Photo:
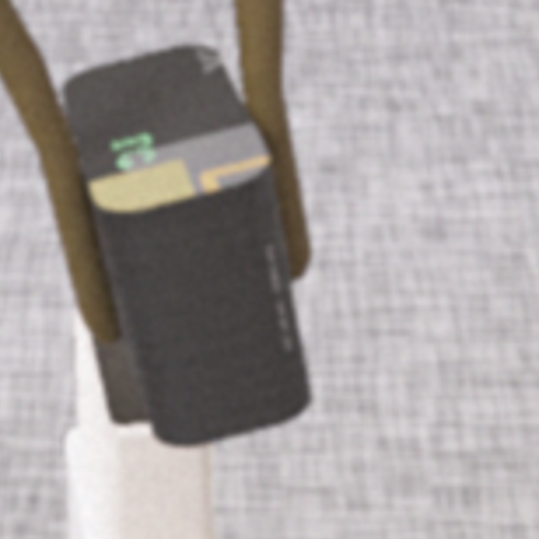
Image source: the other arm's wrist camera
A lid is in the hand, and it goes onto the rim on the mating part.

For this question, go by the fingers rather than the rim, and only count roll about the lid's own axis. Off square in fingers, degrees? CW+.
+7°

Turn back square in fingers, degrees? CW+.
-7°

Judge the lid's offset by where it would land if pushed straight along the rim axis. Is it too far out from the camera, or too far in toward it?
Too far in toward the camera, 3.0 mm.

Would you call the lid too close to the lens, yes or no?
Yes

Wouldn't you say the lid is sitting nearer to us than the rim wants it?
Yes

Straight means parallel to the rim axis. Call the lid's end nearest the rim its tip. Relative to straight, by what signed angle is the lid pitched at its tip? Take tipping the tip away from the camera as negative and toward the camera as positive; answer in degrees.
+3°

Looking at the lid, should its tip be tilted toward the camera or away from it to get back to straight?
away

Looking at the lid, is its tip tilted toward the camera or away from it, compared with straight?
toward

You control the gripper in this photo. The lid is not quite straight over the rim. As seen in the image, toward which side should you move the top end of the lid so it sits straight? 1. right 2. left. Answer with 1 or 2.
1

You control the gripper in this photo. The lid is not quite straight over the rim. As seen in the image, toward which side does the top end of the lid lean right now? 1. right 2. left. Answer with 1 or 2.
2

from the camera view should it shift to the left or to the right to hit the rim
to the left

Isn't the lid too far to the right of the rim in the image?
Yes
